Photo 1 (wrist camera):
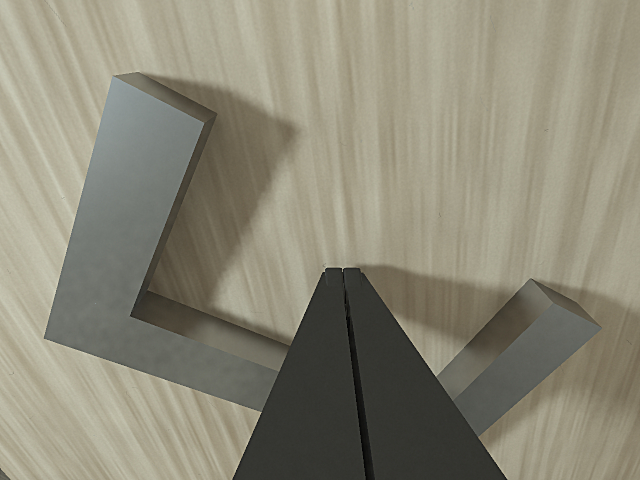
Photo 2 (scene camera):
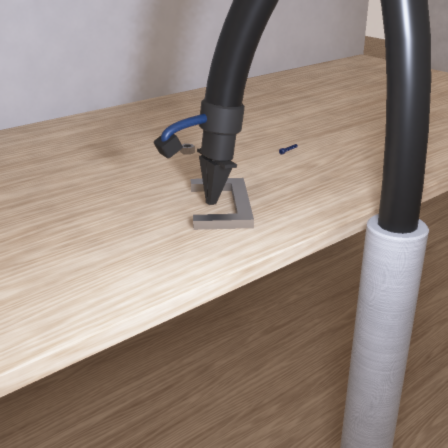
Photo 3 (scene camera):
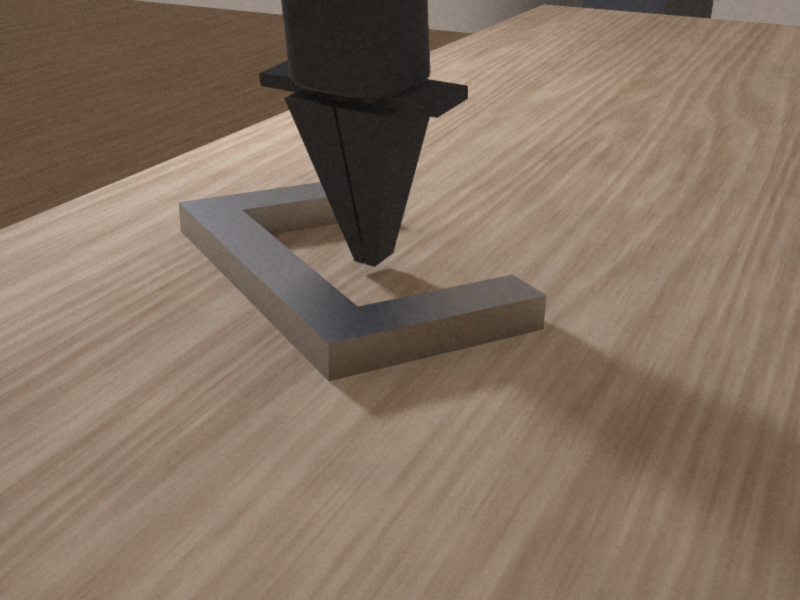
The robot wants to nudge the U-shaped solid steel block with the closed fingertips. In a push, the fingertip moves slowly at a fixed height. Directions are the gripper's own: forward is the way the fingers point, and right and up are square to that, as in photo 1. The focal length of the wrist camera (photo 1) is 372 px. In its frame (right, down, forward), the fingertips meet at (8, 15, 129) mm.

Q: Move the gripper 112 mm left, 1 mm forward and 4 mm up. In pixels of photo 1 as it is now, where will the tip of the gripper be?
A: (7, 271)

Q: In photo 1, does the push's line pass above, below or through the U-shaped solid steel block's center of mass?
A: Above it

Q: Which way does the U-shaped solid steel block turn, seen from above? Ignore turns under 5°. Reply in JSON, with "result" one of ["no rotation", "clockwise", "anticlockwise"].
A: {"result": "anticlockwise"}
